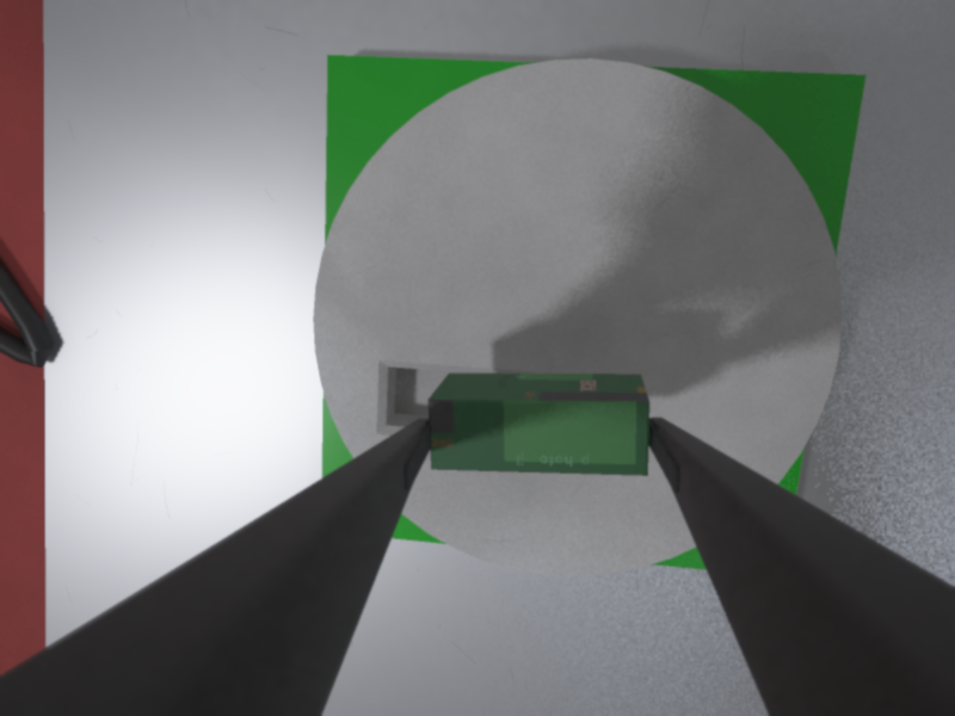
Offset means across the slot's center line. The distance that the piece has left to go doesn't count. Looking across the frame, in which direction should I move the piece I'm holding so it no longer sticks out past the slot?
To the left.
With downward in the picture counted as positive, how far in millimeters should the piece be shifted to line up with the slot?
+5 mm
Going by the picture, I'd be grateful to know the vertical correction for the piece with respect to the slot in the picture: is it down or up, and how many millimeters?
Down, 5 mm
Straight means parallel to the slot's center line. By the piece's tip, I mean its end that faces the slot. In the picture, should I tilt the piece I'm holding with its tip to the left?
Yes
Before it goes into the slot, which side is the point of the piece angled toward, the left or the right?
It's angled toward the right.
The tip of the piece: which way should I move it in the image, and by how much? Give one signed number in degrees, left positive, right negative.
3.6°
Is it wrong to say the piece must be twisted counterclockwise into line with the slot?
Yes
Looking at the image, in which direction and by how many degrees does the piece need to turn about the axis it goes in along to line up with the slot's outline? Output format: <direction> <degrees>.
clockwise 5.1
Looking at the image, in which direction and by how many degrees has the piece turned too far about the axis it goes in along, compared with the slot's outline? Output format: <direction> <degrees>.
counterclockwise 5.1
